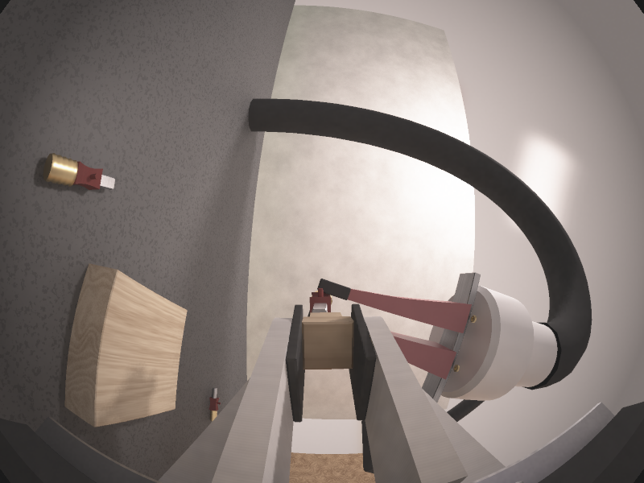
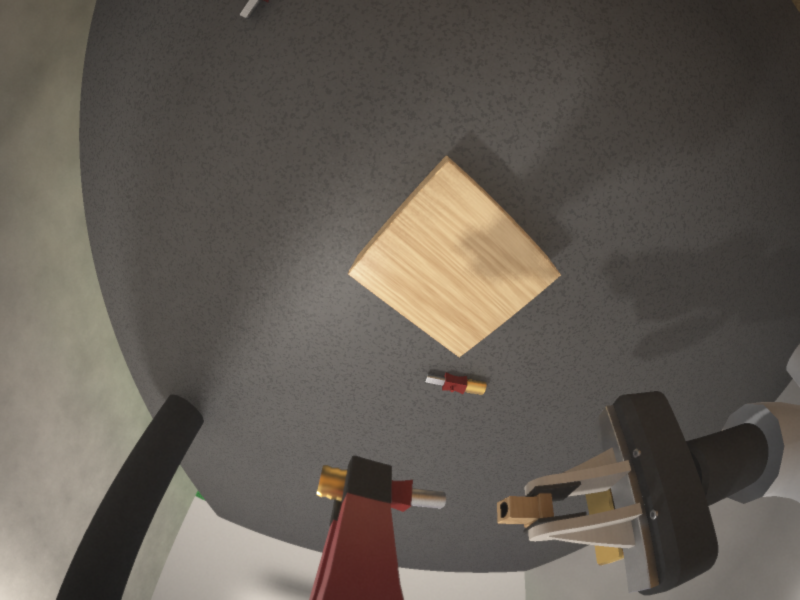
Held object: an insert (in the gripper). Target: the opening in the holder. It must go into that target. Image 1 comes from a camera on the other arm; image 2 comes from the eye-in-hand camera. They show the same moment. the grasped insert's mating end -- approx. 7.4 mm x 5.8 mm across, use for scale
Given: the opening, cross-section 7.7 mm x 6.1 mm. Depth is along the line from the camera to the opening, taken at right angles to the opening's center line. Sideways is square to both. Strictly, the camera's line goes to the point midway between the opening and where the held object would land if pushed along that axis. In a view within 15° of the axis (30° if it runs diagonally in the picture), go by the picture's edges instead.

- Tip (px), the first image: (319, 313)
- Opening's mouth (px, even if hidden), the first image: (325, 326)
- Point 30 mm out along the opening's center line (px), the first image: (323, 312)
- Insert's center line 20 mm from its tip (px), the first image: (320, 305)
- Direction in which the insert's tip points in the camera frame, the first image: [-0.02, -0.07, -1.00]
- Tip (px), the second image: (443, 499)
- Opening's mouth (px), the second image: (503, 509)
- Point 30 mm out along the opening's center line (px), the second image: (440, 504)
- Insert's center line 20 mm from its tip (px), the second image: (395, 494)
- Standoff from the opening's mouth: 29.1 mm
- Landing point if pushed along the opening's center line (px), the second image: (503, 505)
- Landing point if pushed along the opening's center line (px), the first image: (319, 326)
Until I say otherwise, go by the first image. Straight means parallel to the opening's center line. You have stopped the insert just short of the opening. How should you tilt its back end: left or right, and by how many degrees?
Left, 2.0°
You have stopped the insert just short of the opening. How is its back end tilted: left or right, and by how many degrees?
Right, 2.0°
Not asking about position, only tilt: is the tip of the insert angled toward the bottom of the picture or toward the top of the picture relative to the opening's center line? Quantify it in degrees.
2.6° down
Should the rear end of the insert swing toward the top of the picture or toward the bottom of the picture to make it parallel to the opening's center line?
Down
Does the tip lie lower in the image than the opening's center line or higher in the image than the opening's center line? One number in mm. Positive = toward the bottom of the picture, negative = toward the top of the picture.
+0.2
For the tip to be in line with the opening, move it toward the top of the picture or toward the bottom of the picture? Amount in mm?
0.2 mm up
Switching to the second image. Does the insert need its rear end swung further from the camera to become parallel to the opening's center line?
No
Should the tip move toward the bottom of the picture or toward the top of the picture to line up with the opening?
Down
